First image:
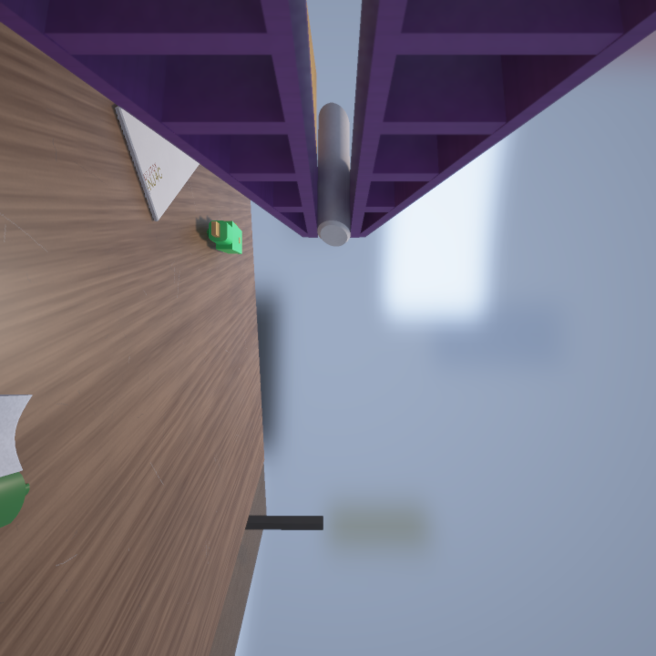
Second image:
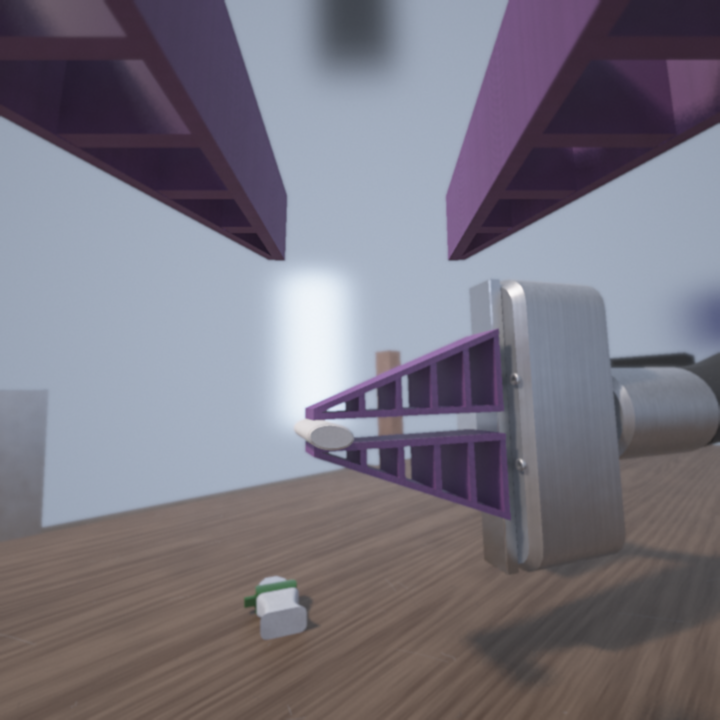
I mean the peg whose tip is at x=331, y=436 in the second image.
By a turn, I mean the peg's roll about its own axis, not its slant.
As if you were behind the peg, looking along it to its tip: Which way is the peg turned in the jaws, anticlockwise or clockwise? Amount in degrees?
7 deg anticlockwise

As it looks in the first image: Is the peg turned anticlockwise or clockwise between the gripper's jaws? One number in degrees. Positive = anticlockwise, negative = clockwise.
+7
